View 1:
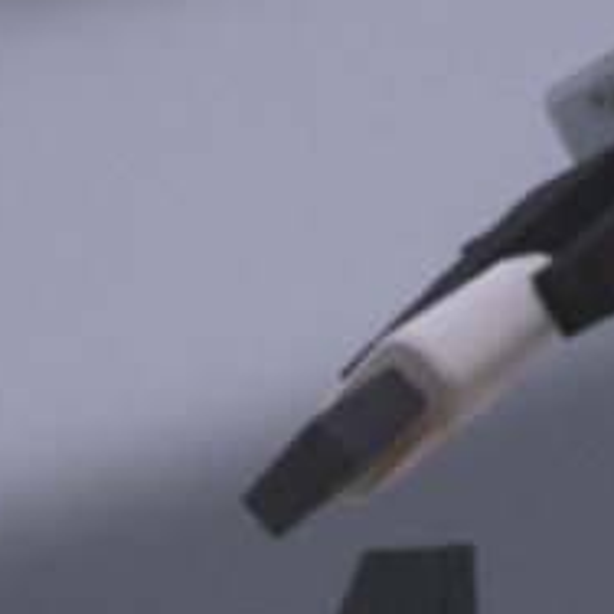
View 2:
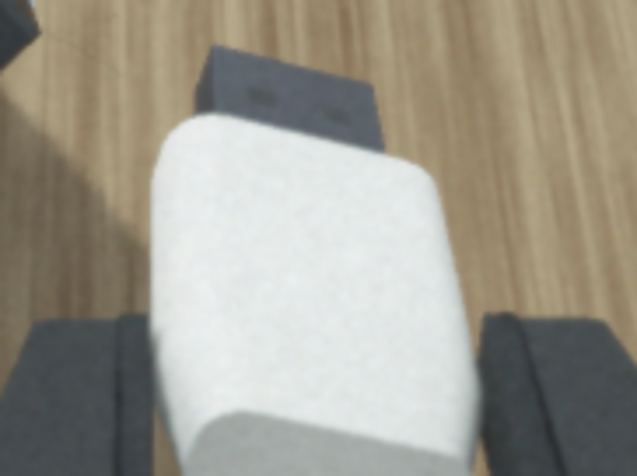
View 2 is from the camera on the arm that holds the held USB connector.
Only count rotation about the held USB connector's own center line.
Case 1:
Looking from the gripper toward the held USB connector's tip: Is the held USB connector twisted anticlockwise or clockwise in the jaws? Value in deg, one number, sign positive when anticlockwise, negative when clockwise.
-16

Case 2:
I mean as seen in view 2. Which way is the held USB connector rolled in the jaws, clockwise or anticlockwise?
clockwise
